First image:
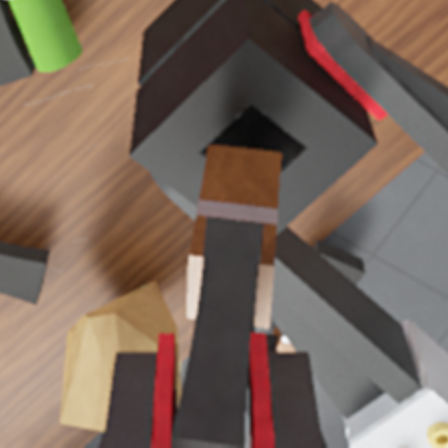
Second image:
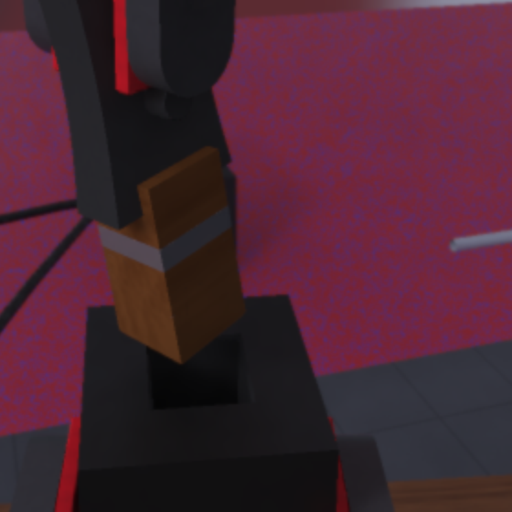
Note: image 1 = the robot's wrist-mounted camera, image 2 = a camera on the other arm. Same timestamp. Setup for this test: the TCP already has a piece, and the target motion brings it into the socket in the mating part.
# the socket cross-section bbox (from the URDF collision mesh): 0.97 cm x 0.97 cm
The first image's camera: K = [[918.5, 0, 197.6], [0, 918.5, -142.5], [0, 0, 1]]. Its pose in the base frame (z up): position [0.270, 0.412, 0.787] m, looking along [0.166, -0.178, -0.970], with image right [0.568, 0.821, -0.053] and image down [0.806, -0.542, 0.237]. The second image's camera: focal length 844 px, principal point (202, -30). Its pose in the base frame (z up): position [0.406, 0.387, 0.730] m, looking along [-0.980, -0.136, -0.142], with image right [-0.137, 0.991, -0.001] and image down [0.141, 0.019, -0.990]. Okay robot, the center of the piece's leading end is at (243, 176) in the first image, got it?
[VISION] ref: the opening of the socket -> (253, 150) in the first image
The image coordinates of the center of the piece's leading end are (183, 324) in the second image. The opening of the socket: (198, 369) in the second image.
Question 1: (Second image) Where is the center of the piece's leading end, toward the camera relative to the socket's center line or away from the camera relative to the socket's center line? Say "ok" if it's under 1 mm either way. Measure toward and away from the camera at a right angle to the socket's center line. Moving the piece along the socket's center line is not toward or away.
ok
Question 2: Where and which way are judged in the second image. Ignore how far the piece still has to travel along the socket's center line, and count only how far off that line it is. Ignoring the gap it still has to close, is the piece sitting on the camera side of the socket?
No
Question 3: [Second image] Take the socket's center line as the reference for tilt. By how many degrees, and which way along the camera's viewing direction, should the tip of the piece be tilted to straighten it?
2° away from the camera
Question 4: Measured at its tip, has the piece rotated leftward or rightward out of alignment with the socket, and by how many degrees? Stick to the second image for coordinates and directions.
Rightward, 9°
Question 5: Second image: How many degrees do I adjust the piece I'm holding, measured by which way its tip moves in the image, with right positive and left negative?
-9°
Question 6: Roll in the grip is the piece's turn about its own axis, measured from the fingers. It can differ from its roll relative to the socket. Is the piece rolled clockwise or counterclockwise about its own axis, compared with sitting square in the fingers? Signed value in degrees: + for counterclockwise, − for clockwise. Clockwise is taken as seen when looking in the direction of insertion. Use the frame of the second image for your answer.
-2
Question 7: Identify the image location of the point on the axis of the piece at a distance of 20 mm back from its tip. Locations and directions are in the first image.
(228, 304)
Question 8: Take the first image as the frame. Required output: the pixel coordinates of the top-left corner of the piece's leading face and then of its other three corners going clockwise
(210, 144), (279, 152), (275, 206), (208, 198)
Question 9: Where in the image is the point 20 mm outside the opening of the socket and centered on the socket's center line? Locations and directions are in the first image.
(264, 257)
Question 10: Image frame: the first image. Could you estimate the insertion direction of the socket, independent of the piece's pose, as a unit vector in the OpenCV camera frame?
[0.00, -0.30, 0.95]
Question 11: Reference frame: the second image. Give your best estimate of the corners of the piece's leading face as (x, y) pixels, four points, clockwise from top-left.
(123, 332), (184, 289), (243, 315), (181, 364)
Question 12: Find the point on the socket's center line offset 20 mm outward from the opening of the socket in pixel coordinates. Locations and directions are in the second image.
(196, 192)
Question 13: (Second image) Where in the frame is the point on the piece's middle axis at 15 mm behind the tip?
(158, 190)
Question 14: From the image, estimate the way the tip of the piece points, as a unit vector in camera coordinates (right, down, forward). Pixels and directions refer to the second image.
[0.16, 0.97, 0.20]
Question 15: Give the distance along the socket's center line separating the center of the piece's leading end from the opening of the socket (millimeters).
4.8 mm
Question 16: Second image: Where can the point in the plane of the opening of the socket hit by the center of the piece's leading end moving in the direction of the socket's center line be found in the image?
(183, 364)
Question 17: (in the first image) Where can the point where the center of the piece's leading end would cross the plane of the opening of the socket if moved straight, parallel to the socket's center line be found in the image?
(241, 153)
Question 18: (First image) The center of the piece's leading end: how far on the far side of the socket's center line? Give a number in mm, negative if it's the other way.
0.3
